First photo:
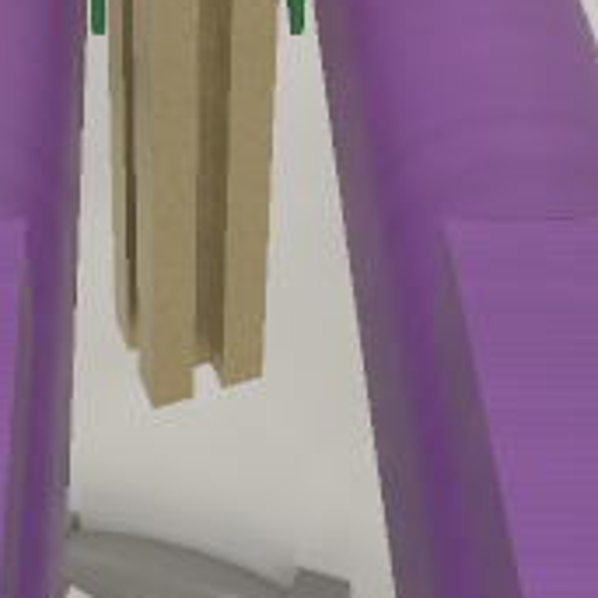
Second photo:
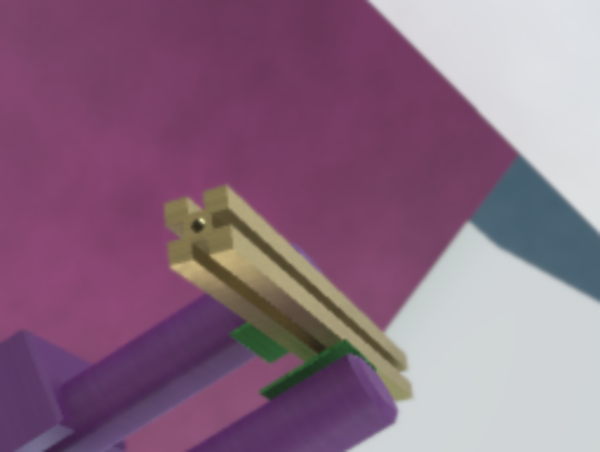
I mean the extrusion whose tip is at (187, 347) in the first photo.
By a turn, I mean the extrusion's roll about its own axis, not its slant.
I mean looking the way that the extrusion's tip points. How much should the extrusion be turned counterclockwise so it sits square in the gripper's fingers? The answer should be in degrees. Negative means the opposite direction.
-20

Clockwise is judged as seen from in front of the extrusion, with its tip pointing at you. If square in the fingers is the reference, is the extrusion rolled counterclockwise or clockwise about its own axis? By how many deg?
Clockwise, 20°

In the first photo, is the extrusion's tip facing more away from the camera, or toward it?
Away
